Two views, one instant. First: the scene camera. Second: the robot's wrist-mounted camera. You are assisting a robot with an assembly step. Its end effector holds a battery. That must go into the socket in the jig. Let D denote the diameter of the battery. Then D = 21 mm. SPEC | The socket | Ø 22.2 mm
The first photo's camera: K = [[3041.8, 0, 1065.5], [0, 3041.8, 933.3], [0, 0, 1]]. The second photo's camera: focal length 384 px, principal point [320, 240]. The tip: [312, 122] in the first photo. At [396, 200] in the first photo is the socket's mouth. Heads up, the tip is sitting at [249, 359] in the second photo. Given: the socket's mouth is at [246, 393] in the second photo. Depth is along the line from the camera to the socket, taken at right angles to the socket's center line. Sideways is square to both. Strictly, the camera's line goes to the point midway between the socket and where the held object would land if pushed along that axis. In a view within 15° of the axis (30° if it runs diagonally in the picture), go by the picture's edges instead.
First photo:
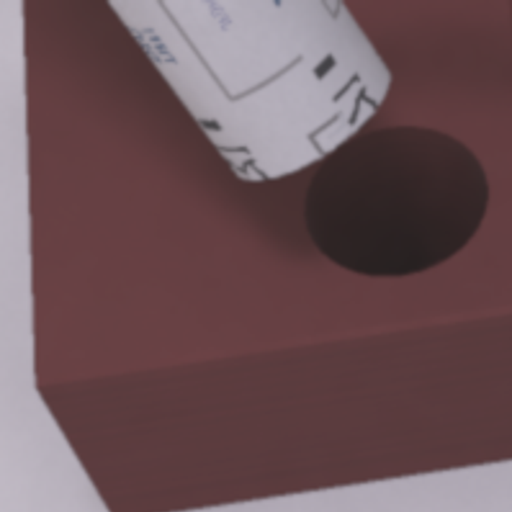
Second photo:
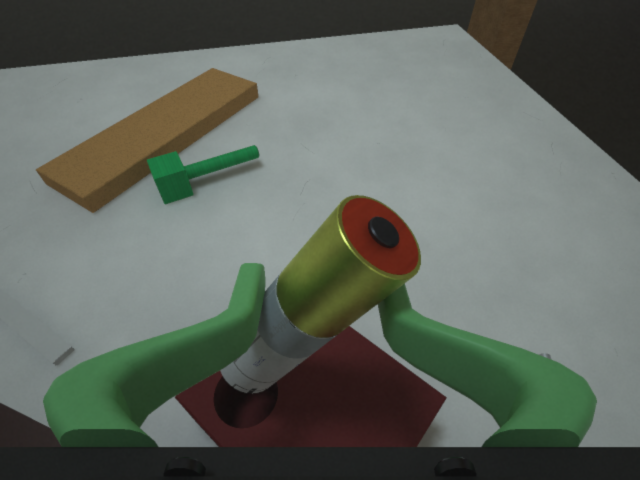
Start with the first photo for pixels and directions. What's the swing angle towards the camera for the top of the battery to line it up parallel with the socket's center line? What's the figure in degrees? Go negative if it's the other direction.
27
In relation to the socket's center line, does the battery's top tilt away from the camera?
yes
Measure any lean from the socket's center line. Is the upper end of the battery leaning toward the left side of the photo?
Yes
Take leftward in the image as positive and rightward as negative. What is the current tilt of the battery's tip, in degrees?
-14°
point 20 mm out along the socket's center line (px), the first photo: [355, 90]
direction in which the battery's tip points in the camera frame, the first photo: [0.41, 0.63, 0.65]
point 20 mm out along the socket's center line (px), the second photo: [236, 371]
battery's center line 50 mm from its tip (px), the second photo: [330, 282]
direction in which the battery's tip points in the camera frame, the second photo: [-0.50, 0.57, 0.65]
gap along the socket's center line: 17 mm
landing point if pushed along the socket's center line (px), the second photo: [256, 379]
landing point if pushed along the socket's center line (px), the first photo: [348, 214]
